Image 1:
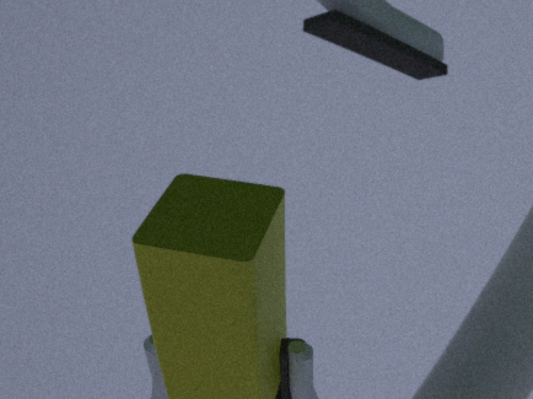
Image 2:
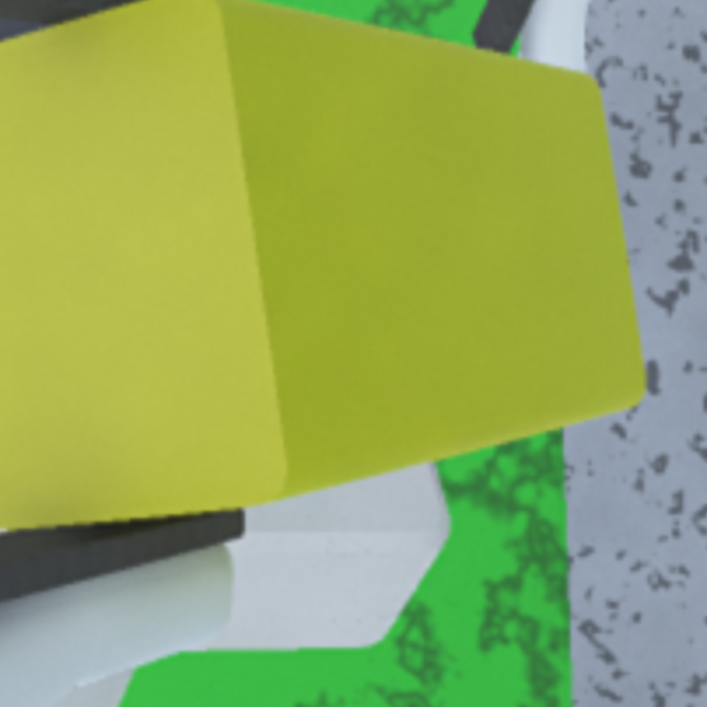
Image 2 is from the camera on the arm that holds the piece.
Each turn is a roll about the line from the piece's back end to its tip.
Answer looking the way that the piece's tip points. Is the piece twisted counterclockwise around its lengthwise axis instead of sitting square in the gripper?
Yes
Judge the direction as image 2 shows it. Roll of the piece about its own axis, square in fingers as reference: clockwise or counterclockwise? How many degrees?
Counterclockwise, 10°
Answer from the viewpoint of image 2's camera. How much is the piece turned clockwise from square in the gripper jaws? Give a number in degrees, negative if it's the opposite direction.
-10
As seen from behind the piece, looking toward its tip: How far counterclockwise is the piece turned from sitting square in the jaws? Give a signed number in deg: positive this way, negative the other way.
10
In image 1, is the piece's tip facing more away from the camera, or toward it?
Toward
